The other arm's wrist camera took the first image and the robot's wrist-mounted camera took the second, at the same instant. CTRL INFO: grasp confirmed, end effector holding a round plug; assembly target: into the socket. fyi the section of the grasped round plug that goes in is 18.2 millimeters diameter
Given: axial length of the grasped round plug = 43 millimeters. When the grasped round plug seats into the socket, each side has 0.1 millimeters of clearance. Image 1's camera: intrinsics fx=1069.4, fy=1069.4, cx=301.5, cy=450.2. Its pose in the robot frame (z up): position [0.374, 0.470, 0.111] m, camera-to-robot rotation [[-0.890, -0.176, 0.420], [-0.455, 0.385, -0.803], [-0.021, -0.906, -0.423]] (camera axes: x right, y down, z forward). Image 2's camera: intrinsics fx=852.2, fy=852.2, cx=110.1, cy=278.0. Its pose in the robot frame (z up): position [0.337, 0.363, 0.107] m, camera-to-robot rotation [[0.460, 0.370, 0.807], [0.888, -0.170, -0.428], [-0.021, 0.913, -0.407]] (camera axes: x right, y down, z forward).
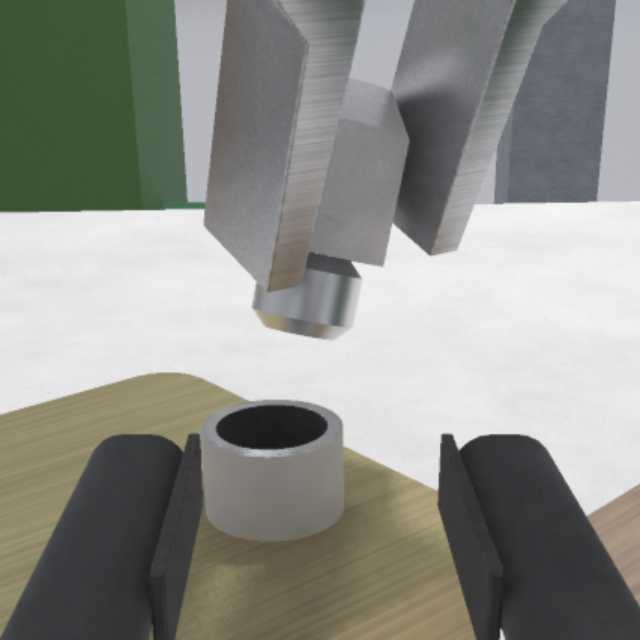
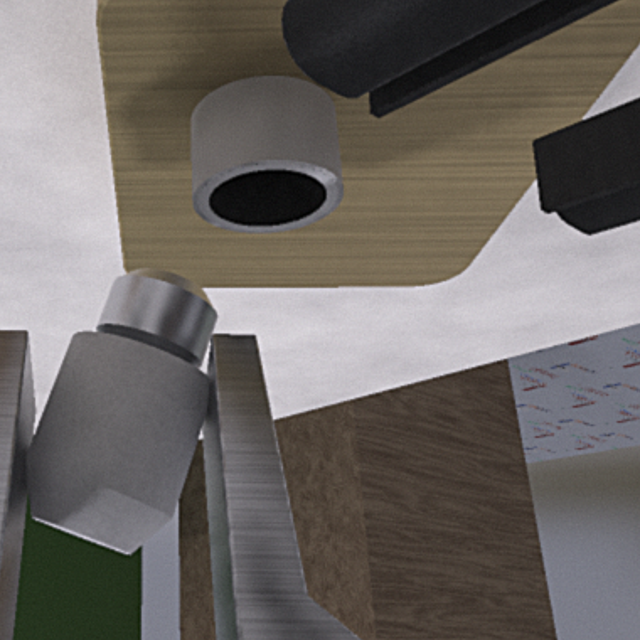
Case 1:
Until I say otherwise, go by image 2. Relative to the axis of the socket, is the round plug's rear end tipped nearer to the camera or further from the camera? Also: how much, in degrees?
Further, 3 degrees

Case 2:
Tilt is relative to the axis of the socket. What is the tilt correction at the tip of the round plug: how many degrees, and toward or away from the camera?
3° away from the camera

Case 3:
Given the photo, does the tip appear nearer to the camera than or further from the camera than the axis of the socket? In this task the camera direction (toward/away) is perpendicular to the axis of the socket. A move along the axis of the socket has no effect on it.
Further

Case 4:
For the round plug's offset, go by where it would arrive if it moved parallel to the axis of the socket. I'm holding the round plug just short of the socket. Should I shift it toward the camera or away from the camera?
I should shift it toward the camera.

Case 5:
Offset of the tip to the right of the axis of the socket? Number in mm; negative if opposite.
-16

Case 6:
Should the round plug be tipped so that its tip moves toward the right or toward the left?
Its tip should move toward the left.

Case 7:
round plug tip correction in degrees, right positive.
-19
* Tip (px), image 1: (299, 332)
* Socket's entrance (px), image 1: (271, 426)
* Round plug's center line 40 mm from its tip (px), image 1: (344, 100)
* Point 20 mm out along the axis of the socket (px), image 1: (267, 309)
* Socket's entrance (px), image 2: (267, 199)
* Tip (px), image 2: (170, 285)
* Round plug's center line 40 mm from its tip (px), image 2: (86, 519)
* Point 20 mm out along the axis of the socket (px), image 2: (274, 317)
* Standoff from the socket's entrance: 10 mm
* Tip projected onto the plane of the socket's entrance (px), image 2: (169, 233)
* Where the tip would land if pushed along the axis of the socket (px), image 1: (300, 384)

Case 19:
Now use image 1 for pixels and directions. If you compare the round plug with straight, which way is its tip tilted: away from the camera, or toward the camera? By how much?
Toward the camera, 15 degrees
